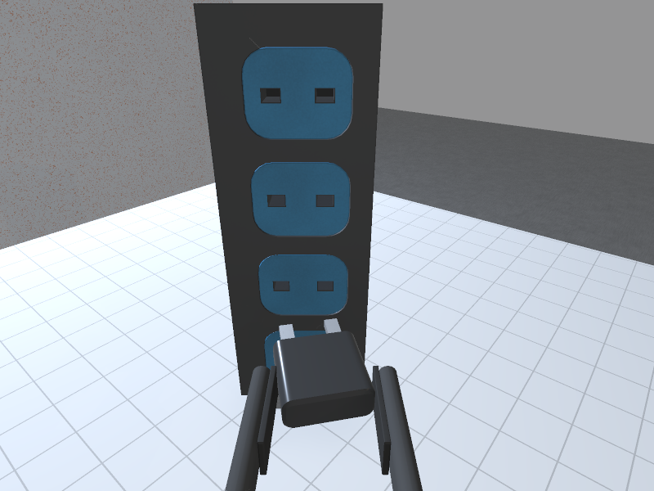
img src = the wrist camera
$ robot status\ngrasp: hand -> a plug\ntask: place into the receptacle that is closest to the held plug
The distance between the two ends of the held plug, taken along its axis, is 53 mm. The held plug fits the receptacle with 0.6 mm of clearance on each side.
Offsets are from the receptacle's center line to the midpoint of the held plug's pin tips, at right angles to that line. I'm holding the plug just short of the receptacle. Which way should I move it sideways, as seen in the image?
Left.
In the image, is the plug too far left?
No
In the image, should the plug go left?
Yes
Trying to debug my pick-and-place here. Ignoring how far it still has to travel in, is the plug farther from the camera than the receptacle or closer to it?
Farther
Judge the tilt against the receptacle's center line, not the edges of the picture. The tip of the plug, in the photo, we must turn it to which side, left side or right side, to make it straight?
right
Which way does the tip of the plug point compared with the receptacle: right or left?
Left
